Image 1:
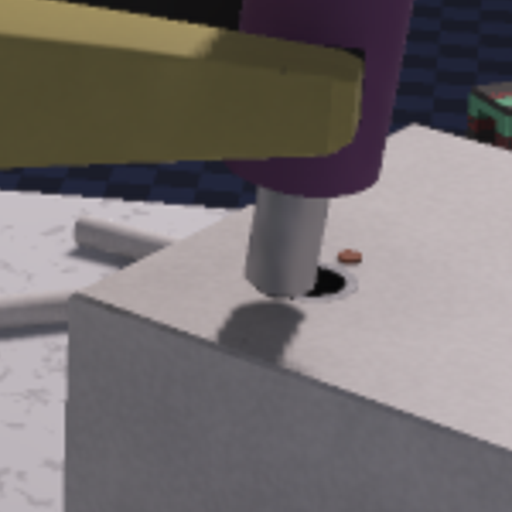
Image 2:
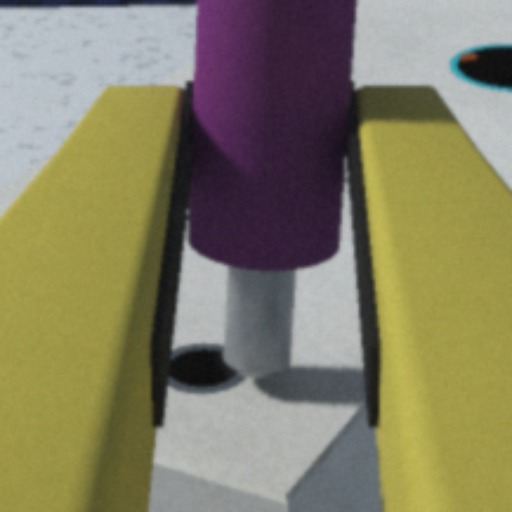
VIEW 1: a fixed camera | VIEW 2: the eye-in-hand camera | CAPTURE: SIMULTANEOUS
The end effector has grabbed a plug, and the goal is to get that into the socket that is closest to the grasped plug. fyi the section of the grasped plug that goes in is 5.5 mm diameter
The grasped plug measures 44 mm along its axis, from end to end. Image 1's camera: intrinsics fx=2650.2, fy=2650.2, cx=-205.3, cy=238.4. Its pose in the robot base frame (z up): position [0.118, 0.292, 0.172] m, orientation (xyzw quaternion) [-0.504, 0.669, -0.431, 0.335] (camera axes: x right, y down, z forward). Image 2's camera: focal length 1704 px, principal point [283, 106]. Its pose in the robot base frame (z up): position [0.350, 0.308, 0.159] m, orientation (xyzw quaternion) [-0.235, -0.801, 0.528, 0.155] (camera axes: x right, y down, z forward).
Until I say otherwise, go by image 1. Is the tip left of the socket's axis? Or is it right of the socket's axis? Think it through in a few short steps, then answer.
Tip at [277, 287], socket at [308, 281]
Gap along the axis ≈ 1.3 mm
Pushed straight in, it lands at [276, 301]
Its miss has a component of 30.8 px left
Scale that way ≈ 12.98 px/mm
Offset = 30.8 / 12.98 = 2.4 mm
=> left
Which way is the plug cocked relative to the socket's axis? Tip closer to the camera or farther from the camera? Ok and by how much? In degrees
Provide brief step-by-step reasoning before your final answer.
If it were straight, the plug would be seen about 65° from end-on
It's seen about 62° from end-on
Its tail end leans 65 - 62 = 3° closer to the camera, so its tip points farther from the camera
=> 3° farther
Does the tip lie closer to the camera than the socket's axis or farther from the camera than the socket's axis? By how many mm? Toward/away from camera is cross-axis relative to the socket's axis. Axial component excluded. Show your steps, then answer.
Image 1: tip at [277, 287], socket at [308, 281]
Image 2: tip at [256, 367], socket at [203, 368]
Let g be the gap along the axis, d the offset away from image 1's camera, and s the offset to the right in image 1
s ≈ -2.4 mm
In image 1 it looks -0.6 mm out along the axis: 0.91 g + 0.41 d = -0.6
In image 2 it looks 4.3 mm across the axis (right is positive): -1.0 d - 0.05 s = 4.3
Solving: g = 1.2 mm, d = -4.2 mm
=> 4.2 mm closer
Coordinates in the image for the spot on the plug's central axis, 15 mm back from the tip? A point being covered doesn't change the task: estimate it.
[307, 113]
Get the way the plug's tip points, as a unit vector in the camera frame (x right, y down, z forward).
[-0.06, 0.88, 0.48]
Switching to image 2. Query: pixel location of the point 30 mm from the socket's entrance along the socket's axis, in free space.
[195, 24]
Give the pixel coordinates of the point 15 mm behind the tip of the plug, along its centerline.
[266, 193]
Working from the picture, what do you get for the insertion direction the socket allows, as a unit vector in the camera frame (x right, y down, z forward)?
[0.00, 0.92, 0.39]
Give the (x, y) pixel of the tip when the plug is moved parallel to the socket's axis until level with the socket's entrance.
[256, 381]
